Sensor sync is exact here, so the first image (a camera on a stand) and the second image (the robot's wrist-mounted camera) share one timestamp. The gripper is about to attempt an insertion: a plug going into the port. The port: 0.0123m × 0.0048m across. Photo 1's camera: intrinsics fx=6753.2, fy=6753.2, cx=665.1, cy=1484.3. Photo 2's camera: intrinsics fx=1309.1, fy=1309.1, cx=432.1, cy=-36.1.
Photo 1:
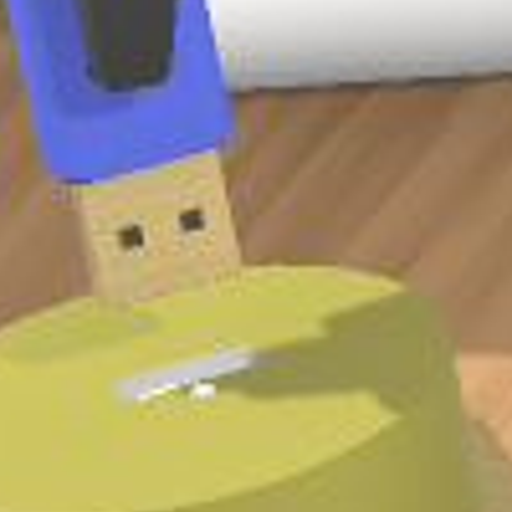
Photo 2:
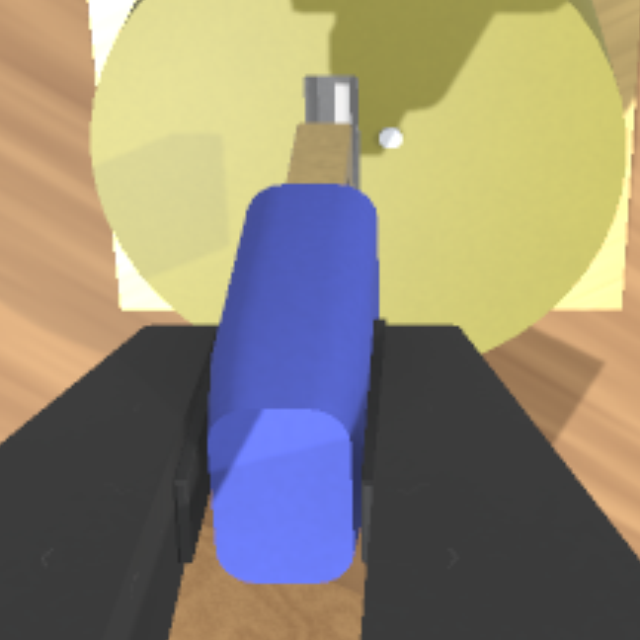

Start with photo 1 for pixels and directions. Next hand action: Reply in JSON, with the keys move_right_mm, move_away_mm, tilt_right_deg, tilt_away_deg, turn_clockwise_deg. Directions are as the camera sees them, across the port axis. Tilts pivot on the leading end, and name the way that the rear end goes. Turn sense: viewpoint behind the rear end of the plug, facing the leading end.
{"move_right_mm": 0.0, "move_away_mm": 0.1, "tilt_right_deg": 0, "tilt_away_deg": 0, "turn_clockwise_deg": 0}
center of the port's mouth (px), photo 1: (189, 370)
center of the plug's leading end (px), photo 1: (169, 283)
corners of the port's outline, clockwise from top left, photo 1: (112, 380), (251, 341), (265, 361), (126, 400)
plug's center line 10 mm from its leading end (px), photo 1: (144, 171)
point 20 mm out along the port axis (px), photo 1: (139, 149)
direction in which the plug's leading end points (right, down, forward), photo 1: [0.17, 0.82, 0.54]
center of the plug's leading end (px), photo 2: (326, 184)
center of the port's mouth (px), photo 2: (332, 136)
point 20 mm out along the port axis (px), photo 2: (313, 268)
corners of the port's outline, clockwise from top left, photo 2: (303, 75), (357, 75), (360, 195), (308, 195)
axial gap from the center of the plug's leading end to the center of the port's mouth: 8.1 mm
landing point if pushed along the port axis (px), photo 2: (333, 137)
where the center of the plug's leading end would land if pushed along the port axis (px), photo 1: (188, 371)
